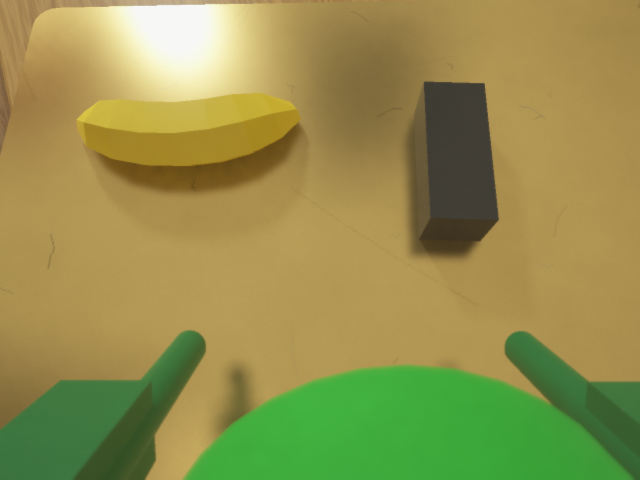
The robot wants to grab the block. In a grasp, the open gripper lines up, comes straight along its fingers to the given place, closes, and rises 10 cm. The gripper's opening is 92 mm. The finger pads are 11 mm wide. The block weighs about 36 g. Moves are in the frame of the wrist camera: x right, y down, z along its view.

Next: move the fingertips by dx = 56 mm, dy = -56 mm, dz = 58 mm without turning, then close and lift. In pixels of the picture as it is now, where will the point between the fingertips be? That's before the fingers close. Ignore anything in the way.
[474, 187]

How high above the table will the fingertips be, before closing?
9 mm

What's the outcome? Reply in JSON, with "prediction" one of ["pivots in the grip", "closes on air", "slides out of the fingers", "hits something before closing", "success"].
{"prediction": "success"}

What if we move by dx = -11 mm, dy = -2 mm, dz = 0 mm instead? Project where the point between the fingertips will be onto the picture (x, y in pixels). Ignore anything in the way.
[319, 341]

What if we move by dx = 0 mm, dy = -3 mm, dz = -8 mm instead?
[356, 342]

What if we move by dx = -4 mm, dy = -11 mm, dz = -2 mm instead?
[343, 311]

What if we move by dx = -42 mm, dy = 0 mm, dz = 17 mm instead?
[229, 335]

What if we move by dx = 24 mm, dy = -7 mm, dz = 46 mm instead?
[405, 303]

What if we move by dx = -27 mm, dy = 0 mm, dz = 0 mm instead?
[268, 346]
